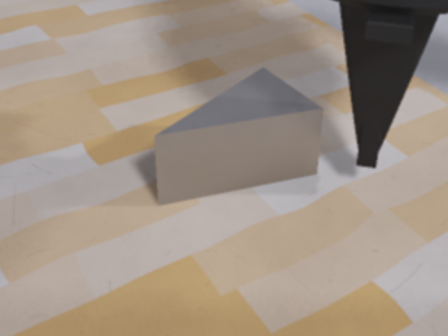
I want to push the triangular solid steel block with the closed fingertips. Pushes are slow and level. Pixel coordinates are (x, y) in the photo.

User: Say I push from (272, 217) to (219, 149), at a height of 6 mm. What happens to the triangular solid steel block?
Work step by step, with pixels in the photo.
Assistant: In the photo, it goes mostly up.
The center of mass is at (249, 135). Projected to the push's height, it's at (248, 155).
The push's line passes left of the center of mass.
Pushing up, left of the center of mass, turns it clockwise.
Answer: It slides, and turns clockwise by about 40° (seen from above).
